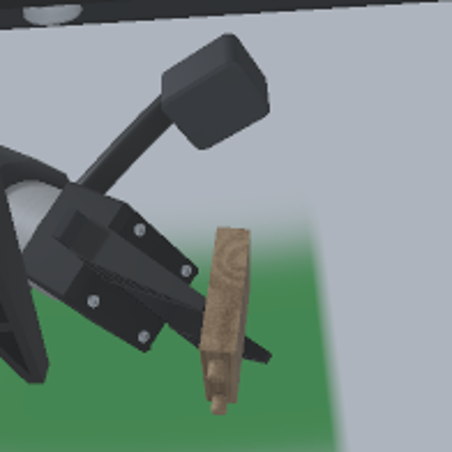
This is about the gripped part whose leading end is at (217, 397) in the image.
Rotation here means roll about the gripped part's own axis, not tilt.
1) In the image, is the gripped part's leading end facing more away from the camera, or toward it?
toward
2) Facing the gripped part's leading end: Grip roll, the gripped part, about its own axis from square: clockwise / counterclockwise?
clockwise
